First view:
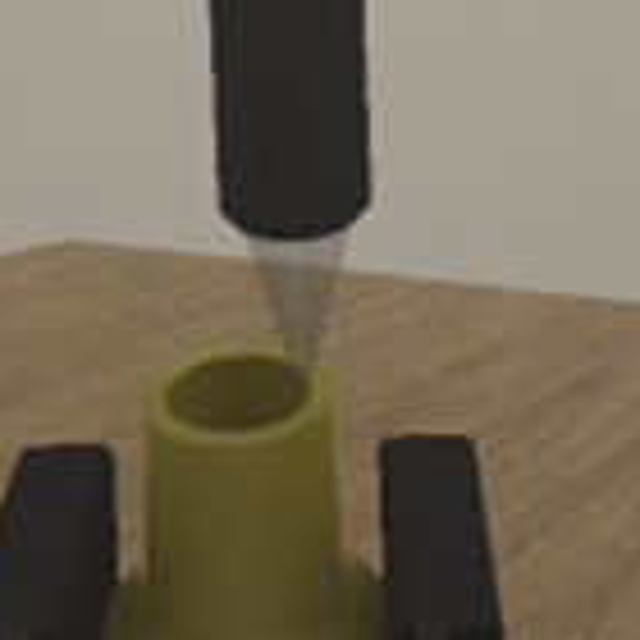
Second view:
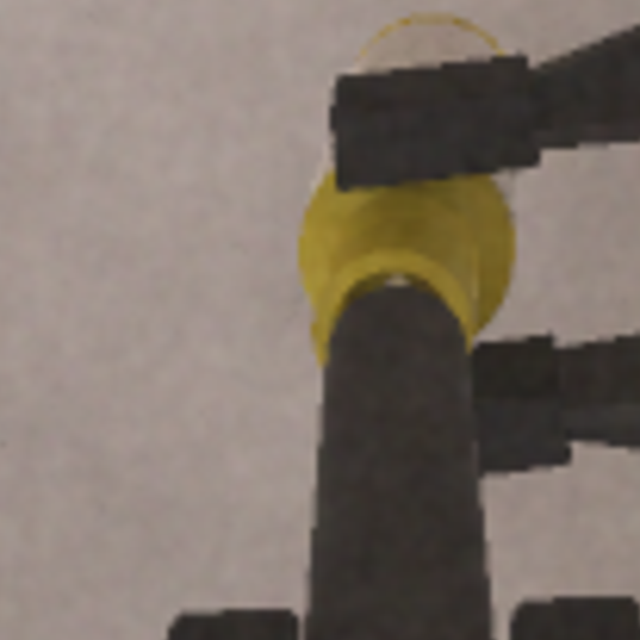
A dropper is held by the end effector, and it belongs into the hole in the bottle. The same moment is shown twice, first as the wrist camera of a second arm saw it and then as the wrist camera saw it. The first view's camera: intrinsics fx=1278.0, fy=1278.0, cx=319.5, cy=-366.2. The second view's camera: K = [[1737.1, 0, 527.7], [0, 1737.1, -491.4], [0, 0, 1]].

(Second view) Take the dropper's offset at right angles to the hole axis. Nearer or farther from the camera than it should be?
nearer
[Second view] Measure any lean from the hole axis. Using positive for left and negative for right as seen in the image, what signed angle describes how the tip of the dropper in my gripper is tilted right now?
5°
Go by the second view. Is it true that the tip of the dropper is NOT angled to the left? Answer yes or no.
no
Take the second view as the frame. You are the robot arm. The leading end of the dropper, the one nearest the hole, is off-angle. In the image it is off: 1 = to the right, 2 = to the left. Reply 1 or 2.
2
